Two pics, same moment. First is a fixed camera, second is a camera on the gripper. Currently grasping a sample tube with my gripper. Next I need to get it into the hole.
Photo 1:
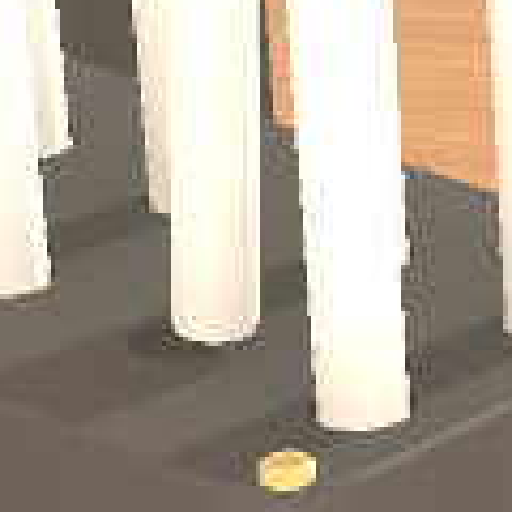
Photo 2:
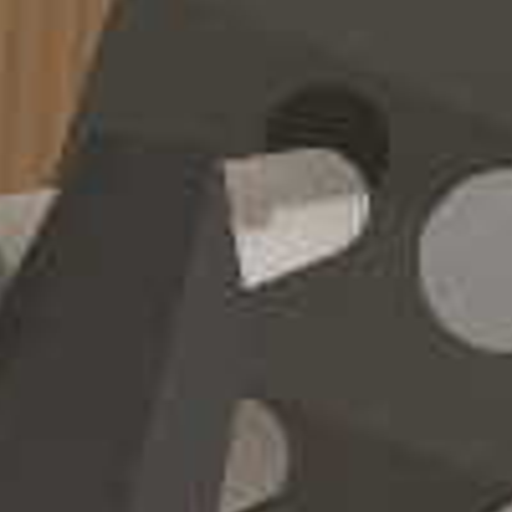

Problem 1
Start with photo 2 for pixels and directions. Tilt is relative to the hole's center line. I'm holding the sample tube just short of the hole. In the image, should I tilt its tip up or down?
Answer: Down
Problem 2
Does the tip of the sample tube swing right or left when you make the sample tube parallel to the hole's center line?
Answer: Right
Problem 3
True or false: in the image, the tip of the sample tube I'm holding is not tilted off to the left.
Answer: False
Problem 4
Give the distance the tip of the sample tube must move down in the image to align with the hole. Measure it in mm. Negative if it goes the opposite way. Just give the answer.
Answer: -4.6
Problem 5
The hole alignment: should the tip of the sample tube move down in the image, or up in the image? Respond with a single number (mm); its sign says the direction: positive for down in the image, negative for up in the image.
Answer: -4.6
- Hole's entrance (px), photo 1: [178, 339]
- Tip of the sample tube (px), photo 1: [215, 327]
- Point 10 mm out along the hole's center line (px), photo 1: [170, 248]
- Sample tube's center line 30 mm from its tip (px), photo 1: [213, 42]
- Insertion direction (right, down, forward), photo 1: [0.09, 0.88, 0.47]
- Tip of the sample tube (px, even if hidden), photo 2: [315, 202]
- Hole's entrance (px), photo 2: [326, 146]
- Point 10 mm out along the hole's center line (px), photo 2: [294, 144]
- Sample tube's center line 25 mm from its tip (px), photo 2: [249, 220]
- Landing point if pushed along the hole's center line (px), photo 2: [321, 202]
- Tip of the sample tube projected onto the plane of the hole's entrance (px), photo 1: [217, 347]
